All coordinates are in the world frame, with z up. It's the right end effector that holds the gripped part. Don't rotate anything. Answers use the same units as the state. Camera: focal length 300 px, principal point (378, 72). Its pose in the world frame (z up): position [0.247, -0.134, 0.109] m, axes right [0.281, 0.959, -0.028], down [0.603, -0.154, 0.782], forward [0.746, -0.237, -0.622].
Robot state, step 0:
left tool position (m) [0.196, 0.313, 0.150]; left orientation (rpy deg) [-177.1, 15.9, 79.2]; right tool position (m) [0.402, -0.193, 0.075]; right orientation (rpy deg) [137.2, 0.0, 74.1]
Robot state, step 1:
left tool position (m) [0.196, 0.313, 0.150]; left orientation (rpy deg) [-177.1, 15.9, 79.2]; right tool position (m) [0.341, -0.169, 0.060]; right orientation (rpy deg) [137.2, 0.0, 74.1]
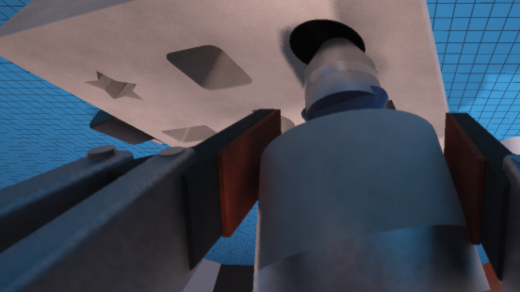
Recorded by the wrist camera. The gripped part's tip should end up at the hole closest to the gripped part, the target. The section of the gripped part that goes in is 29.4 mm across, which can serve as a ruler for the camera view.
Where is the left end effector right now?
[0.196, 0.313, 0.150]

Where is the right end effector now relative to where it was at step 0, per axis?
[-0.061, 0.024, -0.015]

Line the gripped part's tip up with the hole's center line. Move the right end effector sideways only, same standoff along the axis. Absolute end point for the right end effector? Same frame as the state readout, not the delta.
[0.340, -0.173, 0.060]
